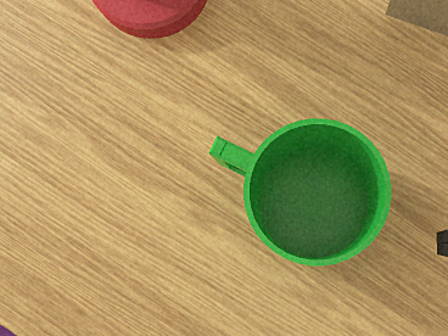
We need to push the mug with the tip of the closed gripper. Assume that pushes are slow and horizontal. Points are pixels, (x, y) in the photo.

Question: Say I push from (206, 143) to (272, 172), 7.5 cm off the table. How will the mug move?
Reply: It slides along with almost no turn.
